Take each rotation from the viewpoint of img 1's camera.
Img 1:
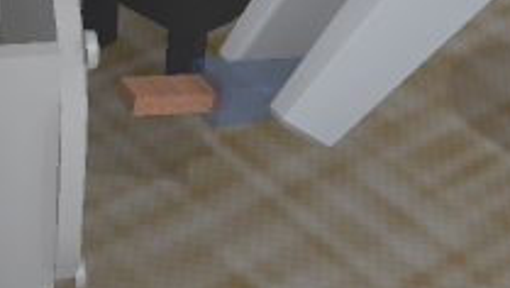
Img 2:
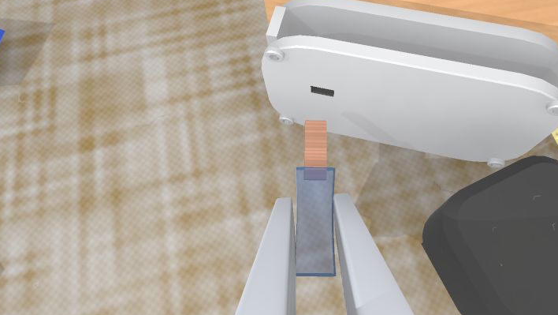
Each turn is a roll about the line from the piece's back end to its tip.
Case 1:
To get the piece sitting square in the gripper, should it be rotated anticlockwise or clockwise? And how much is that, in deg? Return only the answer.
4 degrees clockwise

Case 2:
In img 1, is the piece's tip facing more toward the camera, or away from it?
Toward
